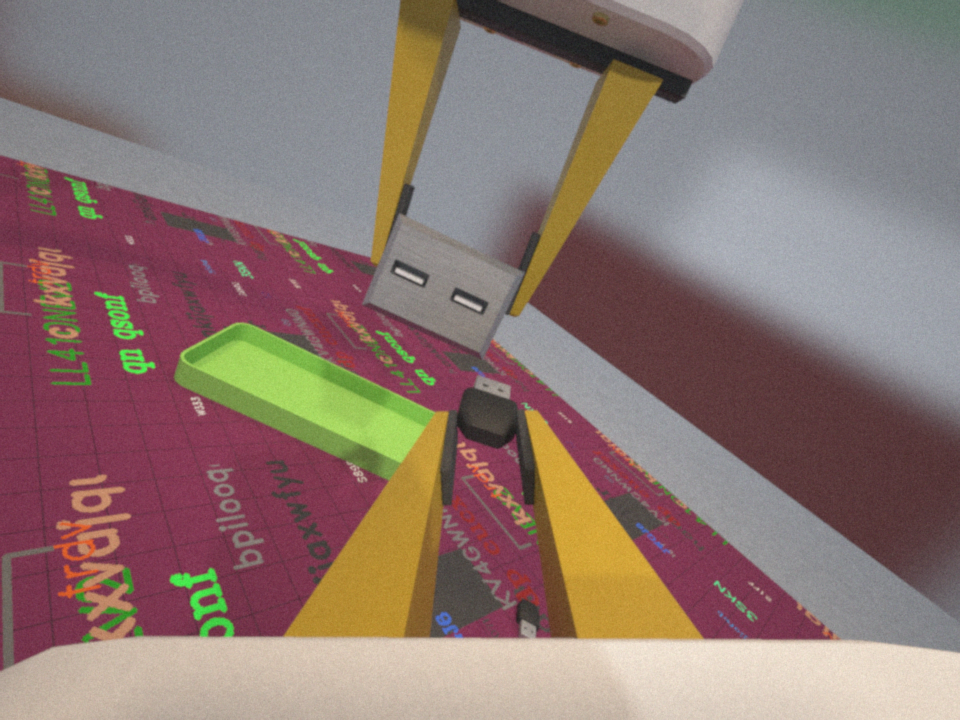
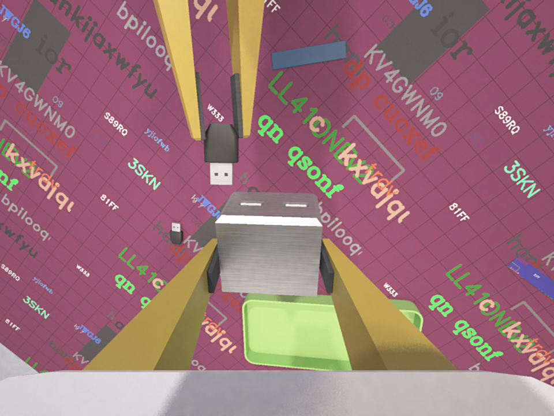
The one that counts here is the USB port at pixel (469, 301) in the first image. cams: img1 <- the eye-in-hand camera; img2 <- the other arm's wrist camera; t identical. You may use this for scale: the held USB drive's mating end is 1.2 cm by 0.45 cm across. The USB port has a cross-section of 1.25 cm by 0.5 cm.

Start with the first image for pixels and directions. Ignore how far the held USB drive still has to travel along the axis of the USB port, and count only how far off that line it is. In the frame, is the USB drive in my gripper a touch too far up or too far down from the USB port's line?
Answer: down

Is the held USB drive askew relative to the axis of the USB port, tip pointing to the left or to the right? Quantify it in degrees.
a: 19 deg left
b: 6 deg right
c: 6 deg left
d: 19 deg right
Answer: b

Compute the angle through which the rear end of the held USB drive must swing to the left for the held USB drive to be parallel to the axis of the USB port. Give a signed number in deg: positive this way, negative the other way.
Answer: -6
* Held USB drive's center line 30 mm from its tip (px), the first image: [484, 433]
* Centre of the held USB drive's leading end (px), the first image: [492, 385]

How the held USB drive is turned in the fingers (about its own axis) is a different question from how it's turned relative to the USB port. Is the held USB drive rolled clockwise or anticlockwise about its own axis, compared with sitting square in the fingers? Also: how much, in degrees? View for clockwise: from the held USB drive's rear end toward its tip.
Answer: Clockwise, 19 deg

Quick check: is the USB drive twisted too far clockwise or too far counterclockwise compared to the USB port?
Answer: counterclockwise

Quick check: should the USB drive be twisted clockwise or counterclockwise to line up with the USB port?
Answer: clockwise

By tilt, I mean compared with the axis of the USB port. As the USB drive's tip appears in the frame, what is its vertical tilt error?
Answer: Tip tilted up

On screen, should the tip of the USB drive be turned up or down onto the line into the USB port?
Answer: down
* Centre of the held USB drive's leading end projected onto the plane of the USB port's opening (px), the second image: [222, 185]
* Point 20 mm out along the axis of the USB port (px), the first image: [468, 308]
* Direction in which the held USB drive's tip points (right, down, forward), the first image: [0.12, -0.40, 0.91]
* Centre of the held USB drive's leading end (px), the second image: [221, 184]
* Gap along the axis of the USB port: 0.07 cm
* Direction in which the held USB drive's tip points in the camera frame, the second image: [-0.02, 0.98, 0.21]
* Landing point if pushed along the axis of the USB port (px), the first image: [492, 385]
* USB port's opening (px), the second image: [250, 203]

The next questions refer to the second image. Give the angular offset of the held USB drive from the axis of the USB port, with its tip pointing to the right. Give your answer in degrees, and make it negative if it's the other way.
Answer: -3

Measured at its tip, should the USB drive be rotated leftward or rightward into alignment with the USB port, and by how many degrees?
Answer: Rightward, 3°
